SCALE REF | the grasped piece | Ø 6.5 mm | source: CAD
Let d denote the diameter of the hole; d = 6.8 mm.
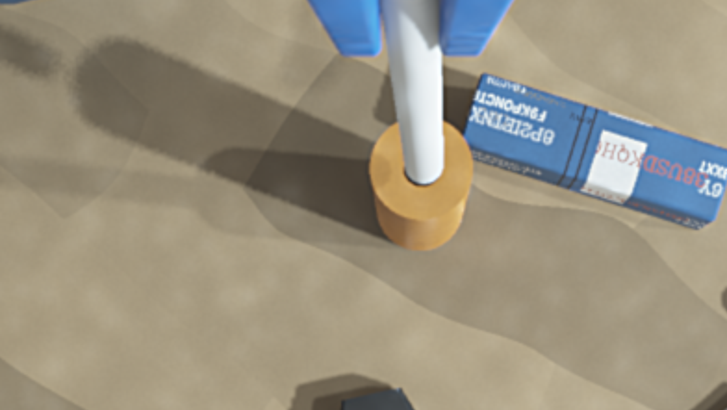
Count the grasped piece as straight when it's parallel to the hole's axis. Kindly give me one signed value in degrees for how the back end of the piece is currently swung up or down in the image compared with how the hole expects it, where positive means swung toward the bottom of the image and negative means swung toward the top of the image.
-2°
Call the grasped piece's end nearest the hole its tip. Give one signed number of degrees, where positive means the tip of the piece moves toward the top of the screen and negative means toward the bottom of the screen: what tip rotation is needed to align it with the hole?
2
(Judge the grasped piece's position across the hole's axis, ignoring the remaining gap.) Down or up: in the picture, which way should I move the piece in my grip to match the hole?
up
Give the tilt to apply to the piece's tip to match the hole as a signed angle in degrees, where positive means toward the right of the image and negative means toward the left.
-2°
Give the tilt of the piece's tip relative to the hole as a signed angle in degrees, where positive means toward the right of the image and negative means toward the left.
+2°
